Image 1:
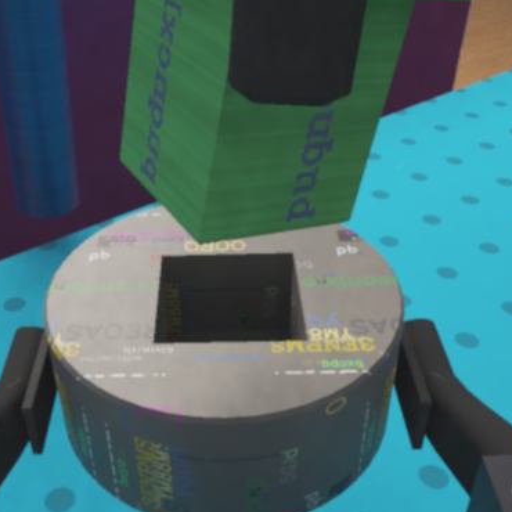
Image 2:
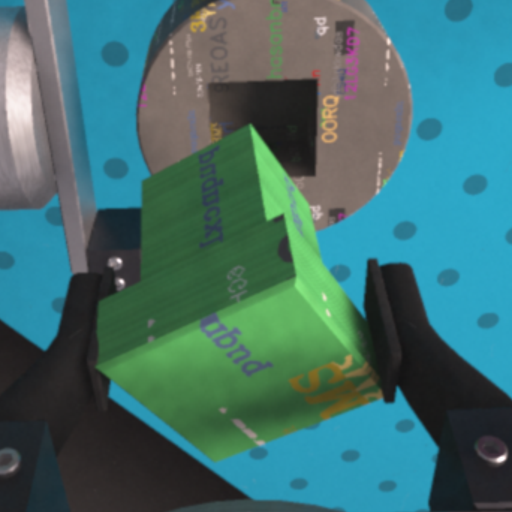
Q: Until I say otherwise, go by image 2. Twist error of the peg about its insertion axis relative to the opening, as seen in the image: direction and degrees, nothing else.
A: counterclockwise 29°
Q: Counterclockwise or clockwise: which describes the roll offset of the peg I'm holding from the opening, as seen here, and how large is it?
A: Counterclockwise, 29°.
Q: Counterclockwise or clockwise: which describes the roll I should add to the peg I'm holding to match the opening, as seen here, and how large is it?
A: Clockwise, 29°.
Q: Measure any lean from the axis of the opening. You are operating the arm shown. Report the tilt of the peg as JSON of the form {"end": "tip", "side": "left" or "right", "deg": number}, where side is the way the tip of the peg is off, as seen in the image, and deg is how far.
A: {"end": "tip", "side": "left", "deg": 3}
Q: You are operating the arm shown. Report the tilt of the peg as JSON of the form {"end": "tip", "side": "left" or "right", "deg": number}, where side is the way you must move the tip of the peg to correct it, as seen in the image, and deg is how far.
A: {"end": "tip", "side": "right", "deg": 3}
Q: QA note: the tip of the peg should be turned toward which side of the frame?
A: Right
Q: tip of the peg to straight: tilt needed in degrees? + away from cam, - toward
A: +11°
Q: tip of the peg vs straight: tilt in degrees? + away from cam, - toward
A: -11°
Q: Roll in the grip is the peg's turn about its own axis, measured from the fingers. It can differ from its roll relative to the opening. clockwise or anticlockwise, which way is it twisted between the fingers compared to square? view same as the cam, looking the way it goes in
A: anticlockwise
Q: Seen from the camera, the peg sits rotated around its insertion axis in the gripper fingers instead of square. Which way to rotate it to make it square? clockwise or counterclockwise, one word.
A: clockwise
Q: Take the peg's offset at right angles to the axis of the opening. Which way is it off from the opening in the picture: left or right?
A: Left
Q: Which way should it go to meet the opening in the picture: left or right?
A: Right
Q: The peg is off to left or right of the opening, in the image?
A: Left
